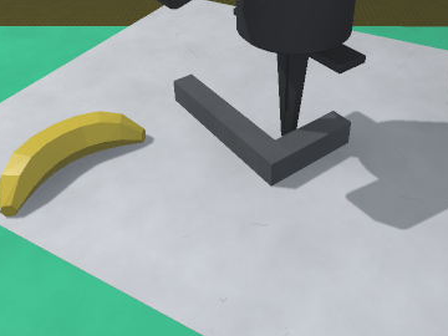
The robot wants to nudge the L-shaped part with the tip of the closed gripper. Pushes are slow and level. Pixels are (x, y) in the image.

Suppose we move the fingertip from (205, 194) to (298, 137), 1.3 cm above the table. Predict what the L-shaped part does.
It slides, and turns counterclockwise by about 25° (seen from above).
